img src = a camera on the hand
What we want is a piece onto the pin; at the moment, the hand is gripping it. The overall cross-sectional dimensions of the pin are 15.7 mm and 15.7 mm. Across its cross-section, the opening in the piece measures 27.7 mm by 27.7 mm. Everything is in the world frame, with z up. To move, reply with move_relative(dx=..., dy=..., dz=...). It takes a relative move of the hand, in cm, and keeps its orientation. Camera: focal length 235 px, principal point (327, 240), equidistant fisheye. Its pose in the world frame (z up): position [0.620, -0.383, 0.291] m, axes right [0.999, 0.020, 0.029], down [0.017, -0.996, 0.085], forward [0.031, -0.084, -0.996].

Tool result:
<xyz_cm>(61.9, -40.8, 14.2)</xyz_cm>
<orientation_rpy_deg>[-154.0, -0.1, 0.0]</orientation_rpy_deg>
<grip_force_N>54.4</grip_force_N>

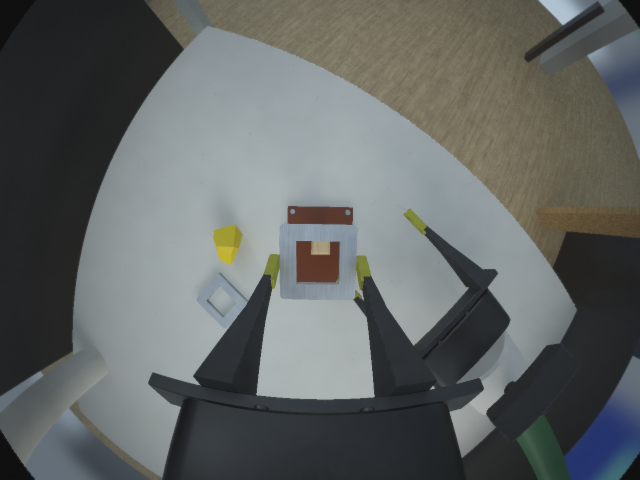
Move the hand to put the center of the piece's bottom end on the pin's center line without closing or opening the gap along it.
move_relative(dx=0.2, dy=0.6, dz=0.0)
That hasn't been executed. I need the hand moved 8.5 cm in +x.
move_relative(dx=8.5, dy=0.0, dz=0.0)
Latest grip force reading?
54.4 N
